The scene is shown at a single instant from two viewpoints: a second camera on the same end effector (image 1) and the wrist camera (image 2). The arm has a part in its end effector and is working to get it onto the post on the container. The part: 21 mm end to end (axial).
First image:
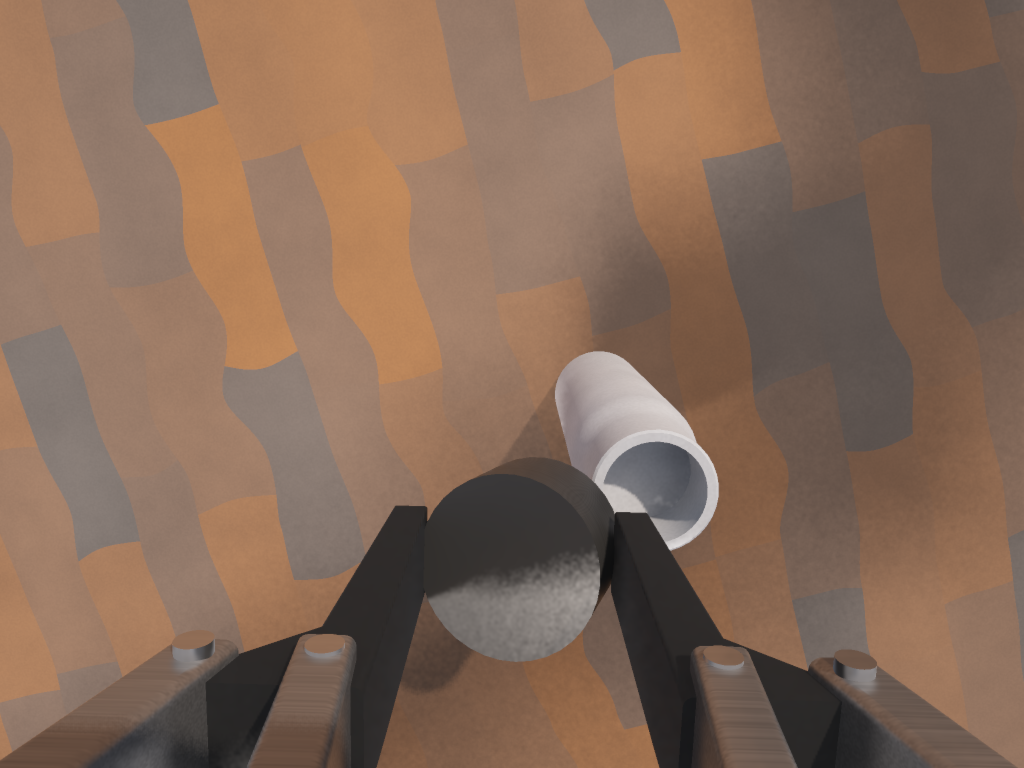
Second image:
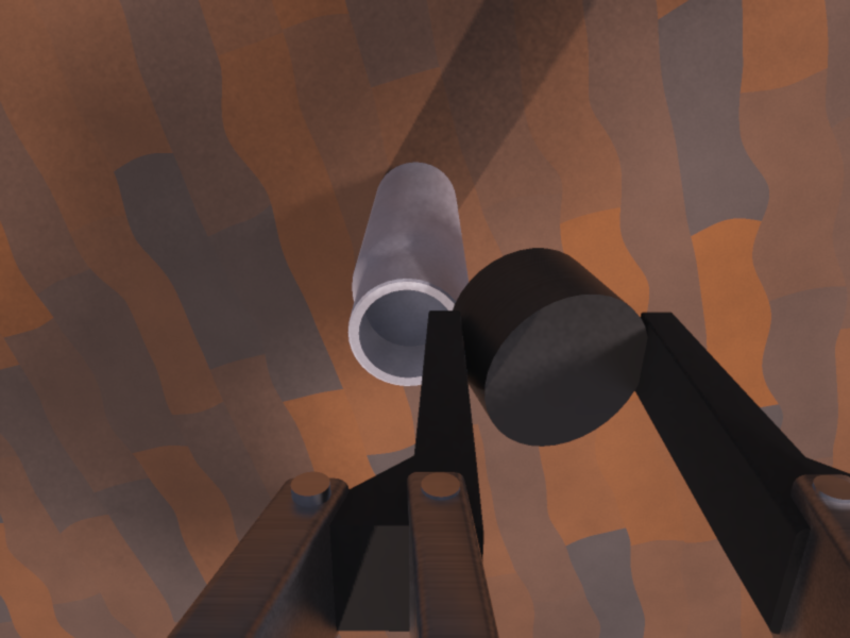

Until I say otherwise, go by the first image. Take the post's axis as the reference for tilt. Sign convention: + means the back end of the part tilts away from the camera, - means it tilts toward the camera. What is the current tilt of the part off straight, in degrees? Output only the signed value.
-11.1
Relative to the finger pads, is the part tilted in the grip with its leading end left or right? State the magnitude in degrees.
right, 17.3°
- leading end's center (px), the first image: (538, 539)
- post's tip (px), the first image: (655, 492)
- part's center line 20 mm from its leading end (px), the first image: (508, 566)
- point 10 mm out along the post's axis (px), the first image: (663, 507)
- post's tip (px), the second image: (407, 335)
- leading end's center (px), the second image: (522, 320)
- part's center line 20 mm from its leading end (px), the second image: (565, 371)
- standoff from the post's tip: 8.8 mm
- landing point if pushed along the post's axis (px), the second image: (517, 304)
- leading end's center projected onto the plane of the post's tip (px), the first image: (537, 524)
